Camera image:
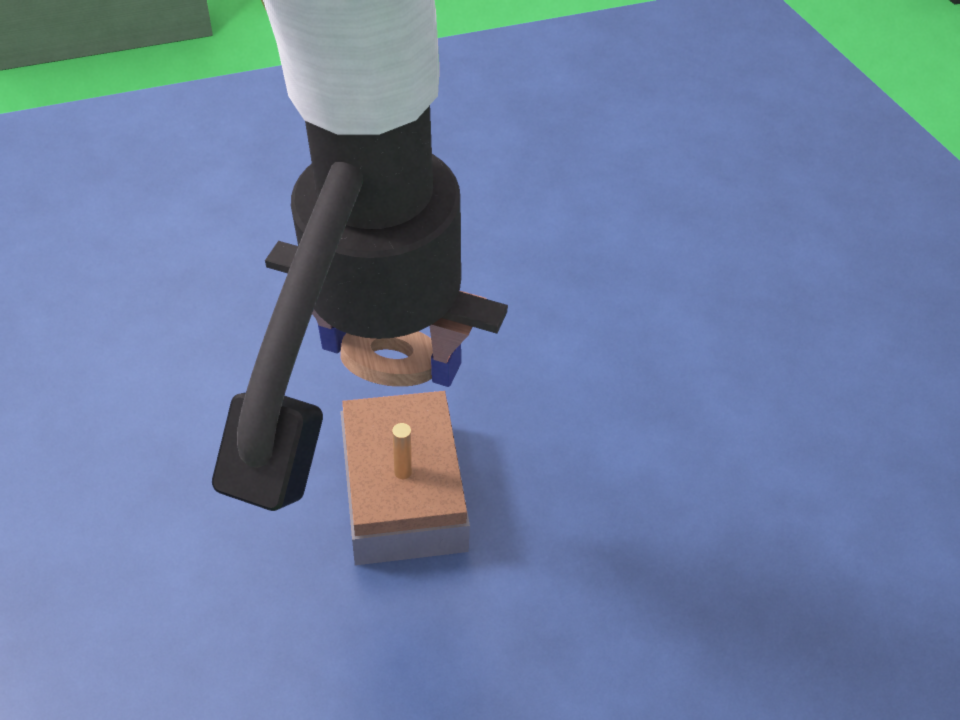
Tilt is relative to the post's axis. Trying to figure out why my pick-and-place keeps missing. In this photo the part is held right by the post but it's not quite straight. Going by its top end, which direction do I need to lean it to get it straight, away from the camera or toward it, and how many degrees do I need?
Toward the camera, 17.9°

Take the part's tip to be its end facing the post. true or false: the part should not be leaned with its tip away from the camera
false

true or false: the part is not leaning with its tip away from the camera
true

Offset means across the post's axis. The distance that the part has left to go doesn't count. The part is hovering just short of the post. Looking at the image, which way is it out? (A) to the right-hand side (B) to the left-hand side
B

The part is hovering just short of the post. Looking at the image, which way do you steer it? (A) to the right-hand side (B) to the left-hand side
A

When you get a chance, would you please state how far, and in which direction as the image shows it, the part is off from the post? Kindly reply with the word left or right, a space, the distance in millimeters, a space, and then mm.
left 4.9 mm

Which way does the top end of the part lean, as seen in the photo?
Right

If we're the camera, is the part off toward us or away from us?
toward us

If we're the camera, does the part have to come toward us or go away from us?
away from us
